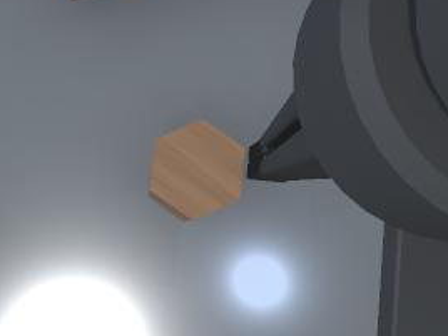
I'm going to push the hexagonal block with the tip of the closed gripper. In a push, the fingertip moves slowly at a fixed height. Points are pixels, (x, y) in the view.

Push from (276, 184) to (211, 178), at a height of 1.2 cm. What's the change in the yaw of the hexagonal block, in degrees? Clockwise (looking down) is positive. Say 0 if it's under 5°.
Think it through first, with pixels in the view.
In the view, it goes mostly left.
The center of mass is at (191, 174).
The push's line passes through the center of mass.
Pushing left, through the center of mass, slides it with almost no turn.
Answer: 0
